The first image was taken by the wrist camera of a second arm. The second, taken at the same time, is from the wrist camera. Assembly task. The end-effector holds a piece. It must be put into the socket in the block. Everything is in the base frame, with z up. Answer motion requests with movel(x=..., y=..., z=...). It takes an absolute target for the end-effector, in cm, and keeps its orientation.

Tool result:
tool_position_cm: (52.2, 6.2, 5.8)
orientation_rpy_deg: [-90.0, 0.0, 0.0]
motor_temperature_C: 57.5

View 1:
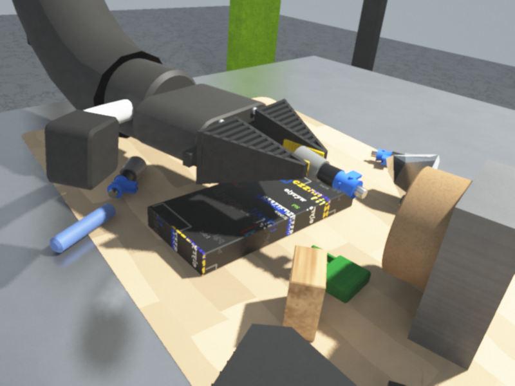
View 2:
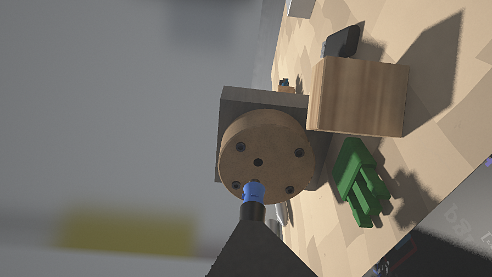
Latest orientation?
[-90.0, 0.0, 0.0]

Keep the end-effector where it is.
movel(x=52.2, y=6.2, z=5.8)
